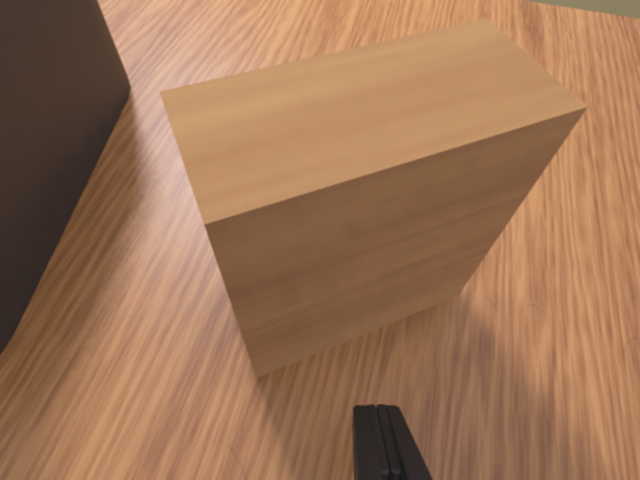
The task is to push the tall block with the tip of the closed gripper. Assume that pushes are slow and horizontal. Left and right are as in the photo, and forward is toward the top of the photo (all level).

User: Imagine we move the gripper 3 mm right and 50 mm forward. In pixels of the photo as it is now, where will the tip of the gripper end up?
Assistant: (373, 213)

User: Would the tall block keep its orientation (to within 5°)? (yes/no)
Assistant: no

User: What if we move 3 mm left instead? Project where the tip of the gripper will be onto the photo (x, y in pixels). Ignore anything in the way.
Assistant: (358, 413)
